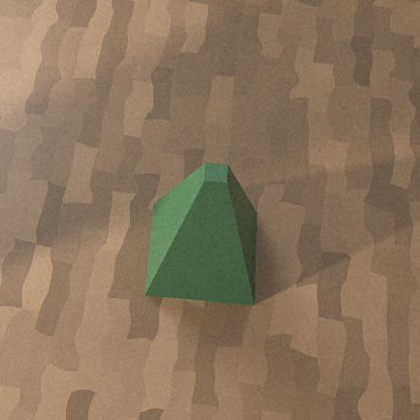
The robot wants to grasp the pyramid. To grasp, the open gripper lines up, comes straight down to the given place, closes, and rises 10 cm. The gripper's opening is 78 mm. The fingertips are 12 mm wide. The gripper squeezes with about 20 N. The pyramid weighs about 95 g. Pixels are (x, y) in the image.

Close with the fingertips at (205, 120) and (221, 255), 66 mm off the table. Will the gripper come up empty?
No
